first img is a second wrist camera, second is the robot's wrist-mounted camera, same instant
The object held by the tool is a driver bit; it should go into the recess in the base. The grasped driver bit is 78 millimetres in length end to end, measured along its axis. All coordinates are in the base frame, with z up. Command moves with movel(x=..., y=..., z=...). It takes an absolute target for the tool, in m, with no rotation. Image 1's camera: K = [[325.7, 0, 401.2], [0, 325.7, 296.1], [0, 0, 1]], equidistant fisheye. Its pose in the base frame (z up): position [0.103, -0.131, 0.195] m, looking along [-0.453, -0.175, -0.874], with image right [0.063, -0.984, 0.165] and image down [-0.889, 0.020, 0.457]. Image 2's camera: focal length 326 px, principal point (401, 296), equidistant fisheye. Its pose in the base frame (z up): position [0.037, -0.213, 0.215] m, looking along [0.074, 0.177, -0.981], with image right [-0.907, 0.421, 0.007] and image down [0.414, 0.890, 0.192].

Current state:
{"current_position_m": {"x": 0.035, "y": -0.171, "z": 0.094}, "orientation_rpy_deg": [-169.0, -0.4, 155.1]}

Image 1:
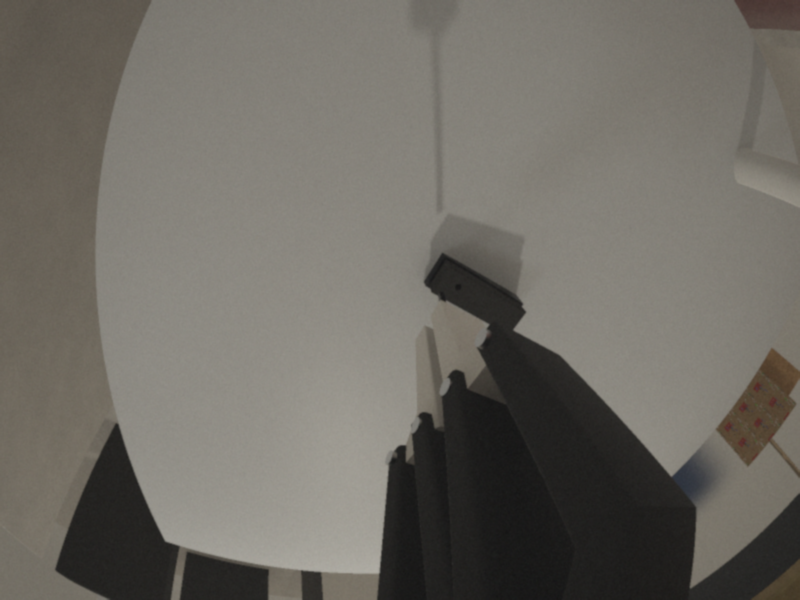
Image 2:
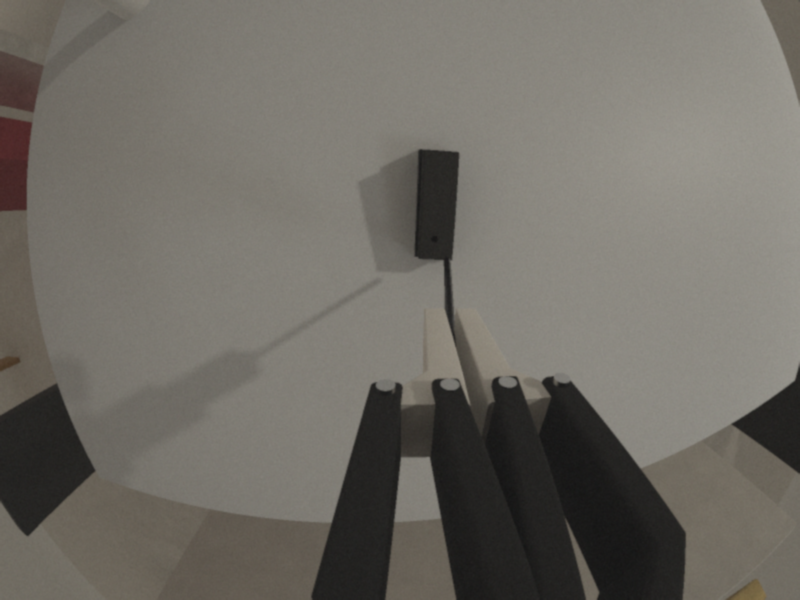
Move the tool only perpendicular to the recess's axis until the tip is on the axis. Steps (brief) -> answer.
Now at {"x": 0.035, "y": -0.171, "z": 0.094}
Move by {"x": 0.002, "y": -0.012, "z": 0.002}
x: 0.035 + 0.002 = 0.037
y: -0.171 - 0.012 = -0.183
z: 0.094 + 0.002 = 0.096
Final answer: movel(x=0.037, y=-0.183, z=0.096)

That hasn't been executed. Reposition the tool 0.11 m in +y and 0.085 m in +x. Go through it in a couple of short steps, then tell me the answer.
Now at {"x": 0.035, "y": -0.171, "z": 0.094}
Move by {"x": 0.085, "y": 0.110, "z": 0.000}
x: 0.035 + 0.085 = 0.120
y: -0.171 + 0.110 = -0.061
z: 0.094 + 0.000 = 0.094
Final answer: movel(x=0.120, y=-0.061, z=0.094)
